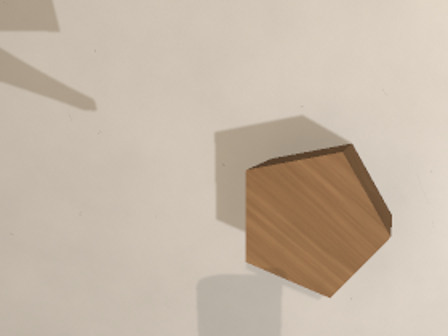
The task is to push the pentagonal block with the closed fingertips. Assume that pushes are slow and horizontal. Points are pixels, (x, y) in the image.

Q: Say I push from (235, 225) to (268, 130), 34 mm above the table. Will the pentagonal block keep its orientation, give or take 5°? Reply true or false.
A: false
